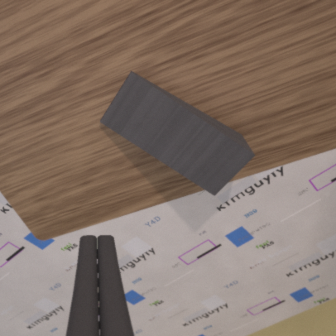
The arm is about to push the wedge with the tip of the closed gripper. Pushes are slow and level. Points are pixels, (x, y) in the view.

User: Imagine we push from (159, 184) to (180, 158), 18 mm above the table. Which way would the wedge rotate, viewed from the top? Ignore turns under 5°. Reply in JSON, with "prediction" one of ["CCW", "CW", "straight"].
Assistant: {"prediction": "straight"}
